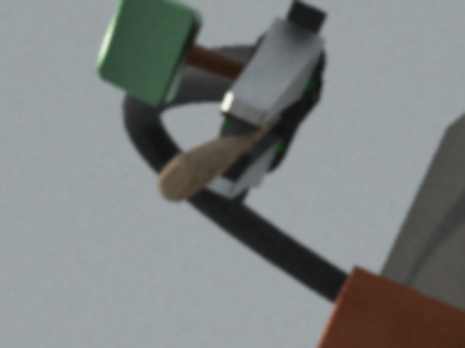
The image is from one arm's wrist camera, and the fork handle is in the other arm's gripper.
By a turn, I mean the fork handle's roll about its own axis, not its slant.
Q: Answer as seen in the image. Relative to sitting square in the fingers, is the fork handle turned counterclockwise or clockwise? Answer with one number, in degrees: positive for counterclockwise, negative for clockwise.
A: -21
